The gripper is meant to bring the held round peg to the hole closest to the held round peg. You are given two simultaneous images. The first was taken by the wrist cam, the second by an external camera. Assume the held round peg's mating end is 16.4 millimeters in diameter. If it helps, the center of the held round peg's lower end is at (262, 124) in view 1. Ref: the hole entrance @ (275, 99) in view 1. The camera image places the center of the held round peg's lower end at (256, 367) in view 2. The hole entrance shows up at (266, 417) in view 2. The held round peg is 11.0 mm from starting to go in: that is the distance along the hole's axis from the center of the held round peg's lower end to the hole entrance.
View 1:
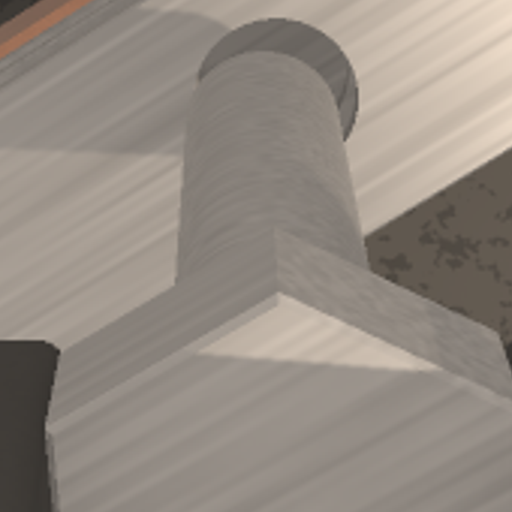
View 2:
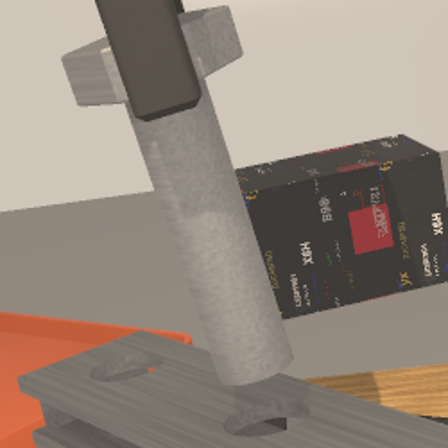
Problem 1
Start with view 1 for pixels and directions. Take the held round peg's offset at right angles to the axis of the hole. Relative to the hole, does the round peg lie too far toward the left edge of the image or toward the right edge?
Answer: It lies too far toward the left edge.

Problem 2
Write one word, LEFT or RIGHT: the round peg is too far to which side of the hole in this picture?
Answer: LEFT

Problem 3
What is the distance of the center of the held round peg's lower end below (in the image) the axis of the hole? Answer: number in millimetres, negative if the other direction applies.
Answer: 0.1

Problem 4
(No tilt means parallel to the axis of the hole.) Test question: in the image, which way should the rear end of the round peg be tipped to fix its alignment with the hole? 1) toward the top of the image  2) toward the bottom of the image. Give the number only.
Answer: 1

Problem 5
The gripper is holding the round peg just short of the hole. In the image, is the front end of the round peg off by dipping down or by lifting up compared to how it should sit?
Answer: up

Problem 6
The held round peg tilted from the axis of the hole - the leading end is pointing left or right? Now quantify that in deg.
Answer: left, 1 degree
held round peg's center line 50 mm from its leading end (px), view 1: (277, 357)
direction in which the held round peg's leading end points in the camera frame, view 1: [-0.01, -0.30, 0.95]
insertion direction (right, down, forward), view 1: [0.00, -0.19, 0.98]
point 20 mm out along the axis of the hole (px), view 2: (249, 329)
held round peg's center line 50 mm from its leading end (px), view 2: (181, 142)
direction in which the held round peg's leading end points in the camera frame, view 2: [0.27, 0.90, 0.33]
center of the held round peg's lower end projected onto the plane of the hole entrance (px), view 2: (266, 414)
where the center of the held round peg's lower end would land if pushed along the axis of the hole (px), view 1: (261, 100)

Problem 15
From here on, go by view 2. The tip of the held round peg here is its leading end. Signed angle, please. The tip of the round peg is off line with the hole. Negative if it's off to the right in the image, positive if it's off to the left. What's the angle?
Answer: -6°

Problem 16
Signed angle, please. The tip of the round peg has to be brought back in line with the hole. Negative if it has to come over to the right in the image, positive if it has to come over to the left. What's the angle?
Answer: 6°
